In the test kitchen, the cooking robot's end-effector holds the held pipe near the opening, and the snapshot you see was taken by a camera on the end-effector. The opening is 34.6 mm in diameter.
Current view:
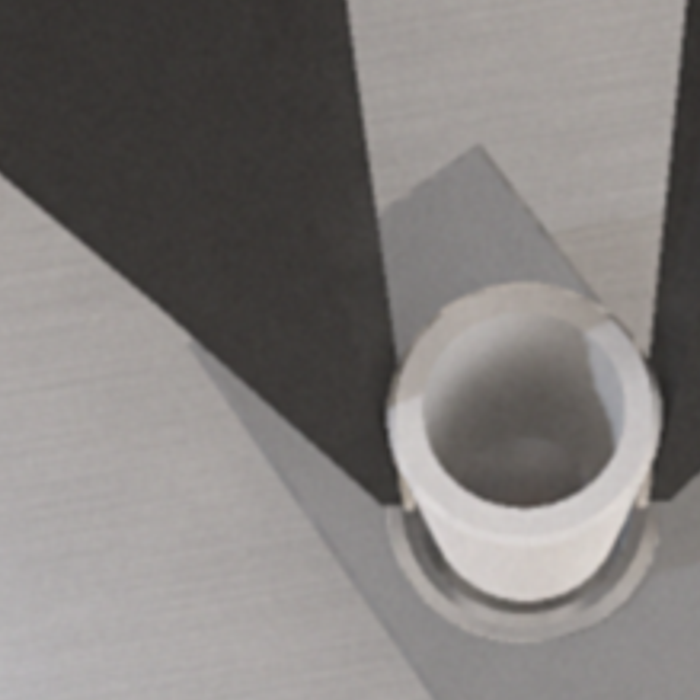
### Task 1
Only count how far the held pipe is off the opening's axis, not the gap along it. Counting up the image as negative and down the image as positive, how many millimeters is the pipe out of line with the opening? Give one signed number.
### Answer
+1 mm
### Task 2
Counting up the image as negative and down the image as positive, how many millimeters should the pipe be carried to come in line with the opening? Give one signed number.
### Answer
-1 mm
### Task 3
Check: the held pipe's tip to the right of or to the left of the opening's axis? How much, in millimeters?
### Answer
0 mm
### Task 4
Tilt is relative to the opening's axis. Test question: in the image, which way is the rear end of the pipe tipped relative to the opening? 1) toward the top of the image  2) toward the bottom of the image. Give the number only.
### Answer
1
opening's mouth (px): (523, 502)
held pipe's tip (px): (525, 505)
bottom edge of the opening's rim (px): (524, 613)
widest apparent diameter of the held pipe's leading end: 189 px
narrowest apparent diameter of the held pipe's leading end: 185 px
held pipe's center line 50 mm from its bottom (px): (524, 426)
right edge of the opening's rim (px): (634, 502)
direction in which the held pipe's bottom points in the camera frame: [0.03, 0.22, 0.98]
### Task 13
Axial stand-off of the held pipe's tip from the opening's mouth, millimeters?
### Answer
Hard to tell when looking along the axis: probably 0 to 7 mm. A look from the side would settle it.
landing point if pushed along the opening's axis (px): (525, 507)
